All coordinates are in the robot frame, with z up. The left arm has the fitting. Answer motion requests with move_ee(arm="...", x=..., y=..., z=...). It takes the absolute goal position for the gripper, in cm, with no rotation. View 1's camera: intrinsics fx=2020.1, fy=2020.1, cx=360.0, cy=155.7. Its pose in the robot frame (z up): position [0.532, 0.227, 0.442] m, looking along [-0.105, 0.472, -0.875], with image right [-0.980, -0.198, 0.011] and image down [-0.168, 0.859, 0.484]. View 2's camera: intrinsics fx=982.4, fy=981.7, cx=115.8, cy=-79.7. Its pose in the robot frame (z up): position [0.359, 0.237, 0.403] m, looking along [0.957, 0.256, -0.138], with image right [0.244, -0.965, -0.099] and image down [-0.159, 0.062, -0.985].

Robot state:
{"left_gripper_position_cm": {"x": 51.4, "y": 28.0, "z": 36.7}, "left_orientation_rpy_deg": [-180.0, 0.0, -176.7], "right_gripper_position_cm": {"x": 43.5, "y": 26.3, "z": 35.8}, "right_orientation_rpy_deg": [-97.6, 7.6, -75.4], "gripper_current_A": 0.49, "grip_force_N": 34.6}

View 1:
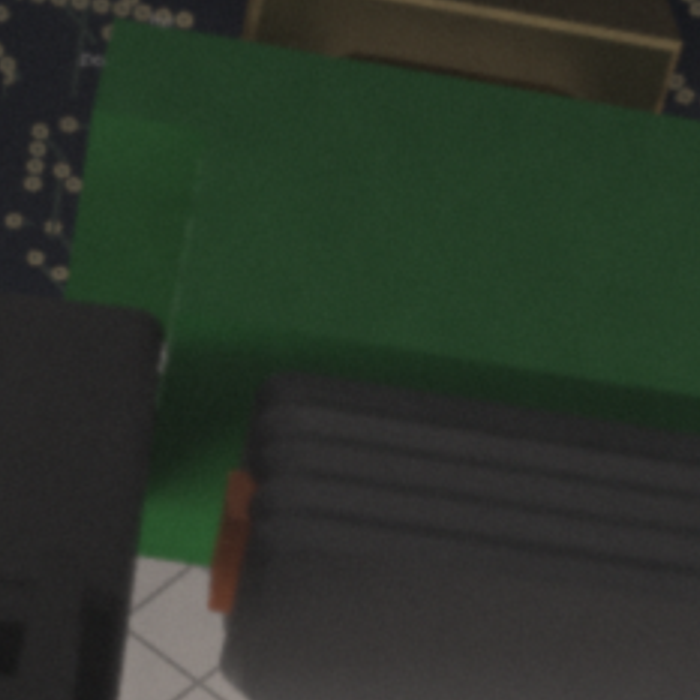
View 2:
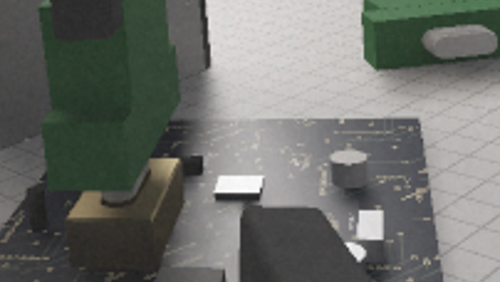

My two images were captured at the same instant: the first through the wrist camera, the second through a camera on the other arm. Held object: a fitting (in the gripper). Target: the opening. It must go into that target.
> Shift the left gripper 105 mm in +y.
move_ee(arm="left", x=51.4, y=38.5, z=36.7)

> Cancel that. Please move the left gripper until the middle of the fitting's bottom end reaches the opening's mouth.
move_ee(arm="left", x=51.4, y=28.0, z=36.6)
